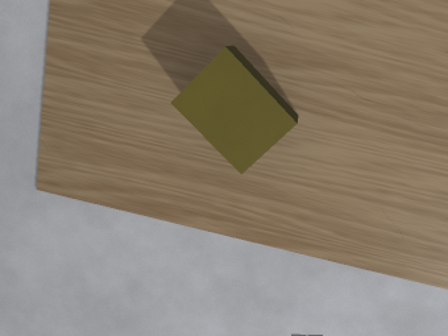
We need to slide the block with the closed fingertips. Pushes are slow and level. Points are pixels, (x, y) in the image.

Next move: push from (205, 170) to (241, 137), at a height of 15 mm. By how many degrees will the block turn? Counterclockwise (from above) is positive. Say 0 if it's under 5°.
20
